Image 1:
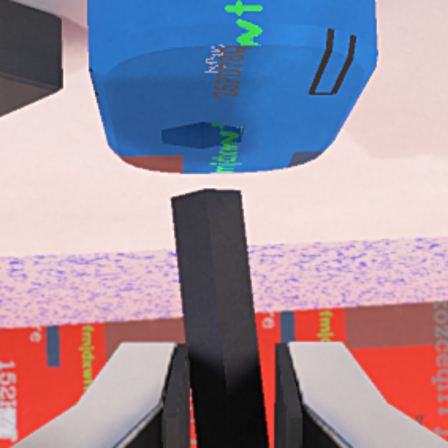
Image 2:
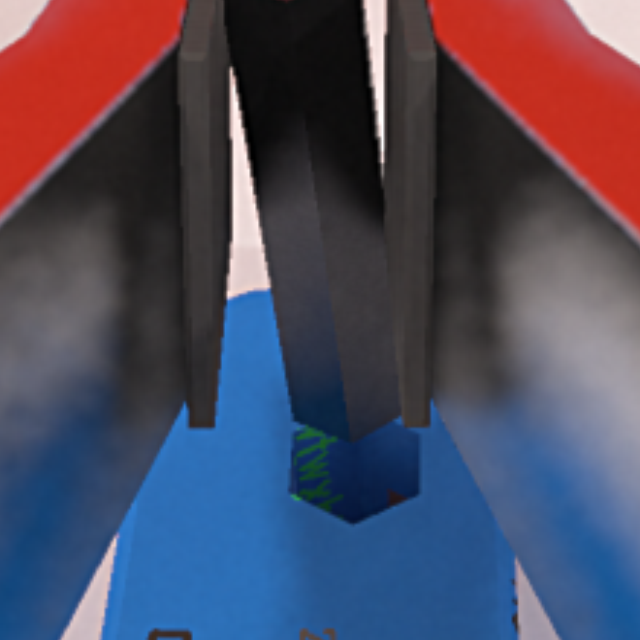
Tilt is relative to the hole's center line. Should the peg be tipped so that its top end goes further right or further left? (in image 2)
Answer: right
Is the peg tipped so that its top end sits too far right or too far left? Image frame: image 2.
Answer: left
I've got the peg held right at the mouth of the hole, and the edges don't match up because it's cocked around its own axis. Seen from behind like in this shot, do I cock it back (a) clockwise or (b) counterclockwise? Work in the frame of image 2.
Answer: a
